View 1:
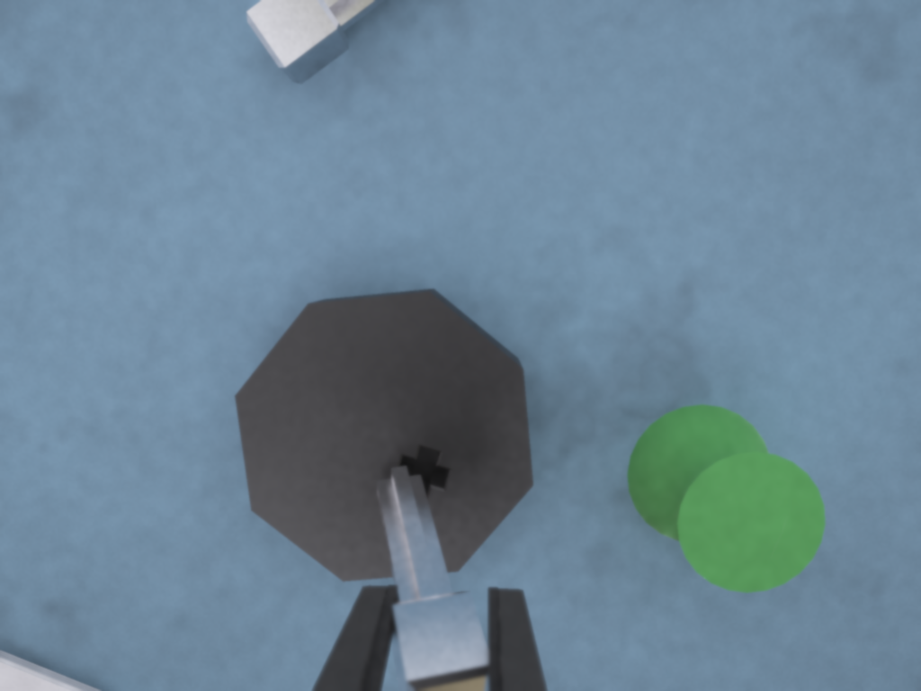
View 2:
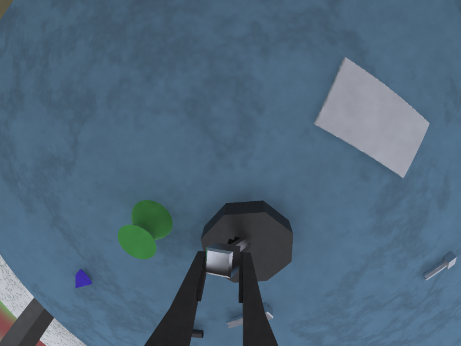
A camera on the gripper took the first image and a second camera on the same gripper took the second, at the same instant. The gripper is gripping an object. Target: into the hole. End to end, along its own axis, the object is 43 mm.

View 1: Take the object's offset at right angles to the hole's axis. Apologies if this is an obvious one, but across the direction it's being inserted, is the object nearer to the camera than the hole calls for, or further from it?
further
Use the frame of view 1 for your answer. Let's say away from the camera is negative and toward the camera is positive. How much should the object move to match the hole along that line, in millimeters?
+2.3 mm
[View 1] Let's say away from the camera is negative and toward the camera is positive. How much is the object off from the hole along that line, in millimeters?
-2.3 mm
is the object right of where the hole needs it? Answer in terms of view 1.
no
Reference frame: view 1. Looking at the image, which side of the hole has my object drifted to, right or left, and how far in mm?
Left, 4.1 mm
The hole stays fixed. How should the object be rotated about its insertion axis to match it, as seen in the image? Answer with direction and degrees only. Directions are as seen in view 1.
clockwise 17 degrees
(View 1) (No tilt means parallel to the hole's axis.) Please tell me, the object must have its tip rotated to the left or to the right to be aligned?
To the right.
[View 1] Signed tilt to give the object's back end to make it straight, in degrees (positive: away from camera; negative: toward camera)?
-22°
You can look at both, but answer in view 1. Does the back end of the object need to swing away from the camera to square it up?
No
